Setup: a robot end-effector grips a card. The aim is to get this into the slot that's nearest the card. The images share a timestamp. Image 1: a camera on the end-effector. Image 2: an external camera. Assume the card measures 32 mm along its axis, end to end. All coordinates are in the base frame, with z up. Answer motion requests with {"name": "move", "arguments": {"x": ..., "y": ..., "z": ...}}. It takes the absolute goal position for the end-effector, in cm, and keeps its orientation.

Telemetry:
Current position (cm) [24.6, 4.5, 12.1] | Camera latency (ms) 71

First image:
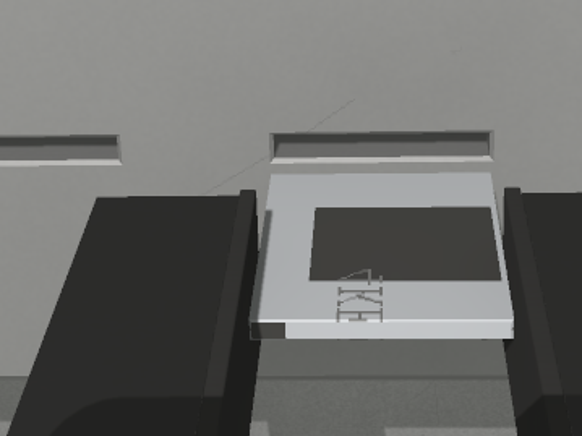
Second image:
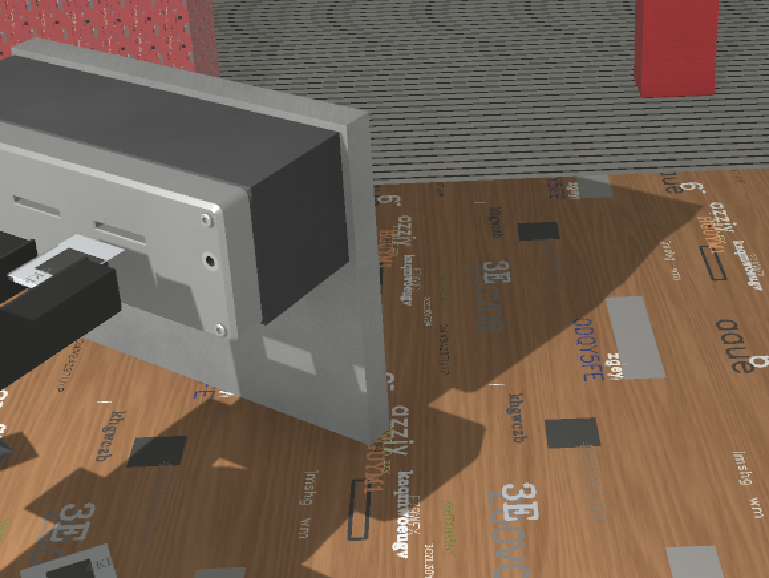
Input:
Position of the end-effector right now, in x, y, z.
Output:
[24.6, 4.5, 12.1]
